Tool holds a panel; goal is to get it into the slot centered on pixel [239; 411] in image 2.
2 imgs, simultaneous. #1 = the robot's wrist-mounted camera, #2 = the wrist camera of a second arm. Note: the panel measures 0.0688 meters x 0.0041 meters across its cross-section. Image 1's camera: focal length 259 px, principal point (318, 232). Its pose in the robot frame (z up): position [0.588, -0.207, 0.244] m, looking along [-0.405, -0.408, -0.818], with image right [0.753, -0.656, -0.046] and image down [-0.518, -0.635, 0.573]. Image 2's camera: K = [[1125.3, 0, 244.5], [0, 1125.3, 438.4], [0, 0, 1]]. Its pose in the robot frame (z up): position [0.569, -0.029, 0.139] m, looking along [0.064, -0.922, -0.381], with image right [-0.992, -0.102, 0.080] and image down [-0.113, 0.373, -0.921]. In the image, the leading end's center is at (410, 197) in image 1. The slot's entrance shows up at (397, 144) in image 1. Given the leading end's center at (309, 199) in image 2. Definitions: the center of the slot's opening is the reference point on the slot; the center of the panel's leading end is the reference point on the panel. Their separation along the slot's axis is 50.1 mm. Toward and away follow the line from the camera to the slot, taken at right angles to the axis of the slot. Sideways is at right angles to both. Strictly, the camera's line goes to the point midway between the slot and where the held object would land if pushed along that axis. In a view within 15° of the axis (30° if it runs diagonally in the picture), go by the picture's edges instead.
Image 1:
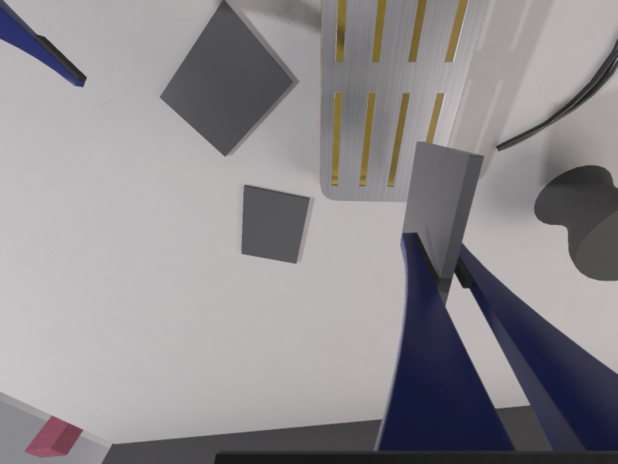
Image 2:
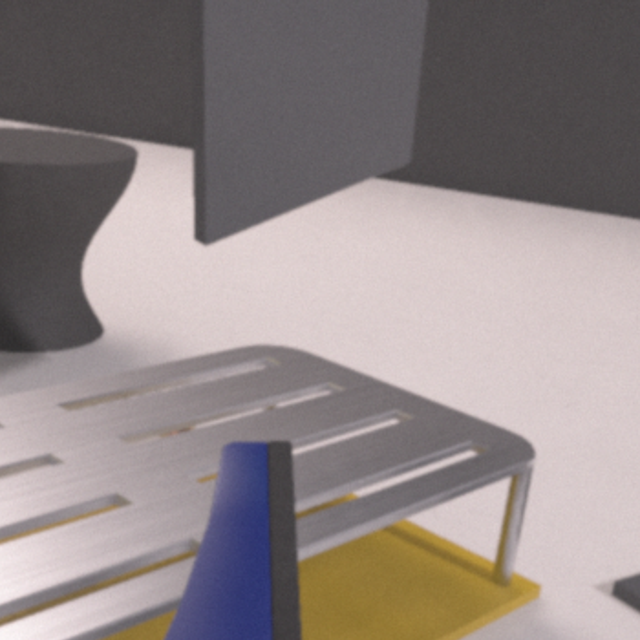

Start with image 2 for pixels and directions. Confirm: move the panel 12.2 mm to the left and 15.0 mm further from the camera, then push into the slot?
No. That move goes the wrong way. Swing the panel's back end 3° to the right and 16° further from the camera, pivoting on its leading end. Shift the panel 12.2 mm to the left and 15.0 mm nearer to the camera. Then slide it straight in.

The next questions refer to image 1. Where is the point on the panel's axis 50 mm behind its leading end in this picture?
(425, 222)

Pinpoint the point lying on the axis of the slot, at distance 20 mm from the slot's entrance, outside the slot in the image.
(403, 153)

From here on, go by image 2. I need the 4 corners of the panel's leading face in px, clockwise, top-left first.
(194, 240), (398, 157), (410, 162), (206, 247)

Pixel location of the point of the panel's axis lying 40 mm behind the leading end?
(318, 30)

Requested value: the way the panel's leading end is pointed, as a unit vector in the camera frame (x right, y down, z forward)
[-0.01, 0.79, 0.61]

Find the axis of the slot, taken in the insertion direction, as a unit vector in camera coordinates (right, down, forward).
[-0.08, 0.92, 0.38]

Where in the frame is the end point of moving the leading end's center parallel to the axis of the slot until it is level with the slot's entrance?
(289, 394)

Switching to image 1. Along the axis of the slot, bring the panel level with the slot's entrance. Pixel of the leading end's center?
(395, 168)
